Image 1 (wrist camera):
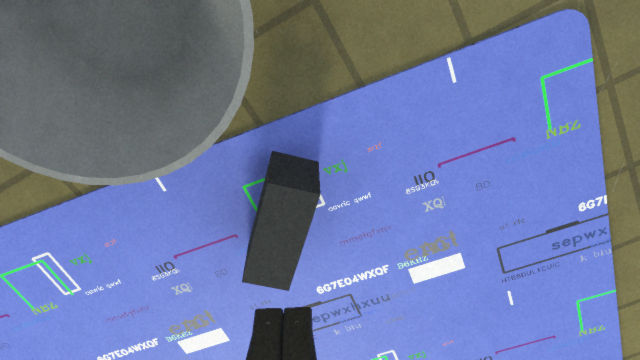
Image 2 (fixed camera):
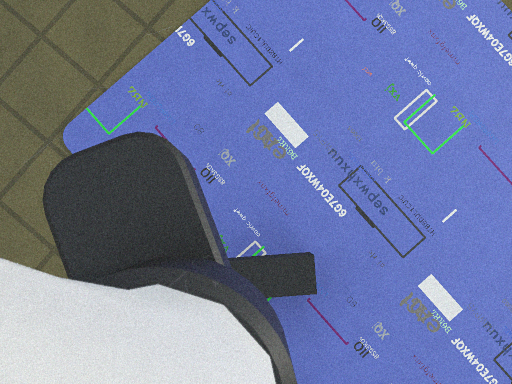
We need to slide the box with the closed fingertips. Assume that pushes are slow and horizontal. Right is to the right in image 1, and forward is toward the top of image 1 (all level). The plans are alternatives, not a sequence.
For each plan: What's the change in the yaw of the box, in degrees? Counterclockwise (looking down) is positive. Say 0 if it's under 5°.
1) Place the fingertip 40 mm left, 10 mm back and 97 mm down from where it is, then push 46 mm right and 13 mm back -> -40
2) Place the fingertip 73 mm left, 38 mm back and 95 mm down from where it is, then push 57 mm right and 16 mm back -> 30
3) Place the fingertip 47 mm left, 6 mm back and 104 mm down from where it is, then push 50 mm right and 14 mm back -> -45
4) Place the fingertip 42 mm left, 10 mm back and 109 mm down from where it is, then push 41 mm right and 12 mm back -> -36
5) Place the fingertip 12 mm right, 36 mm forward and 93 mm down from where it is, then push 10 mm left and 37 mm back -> 0
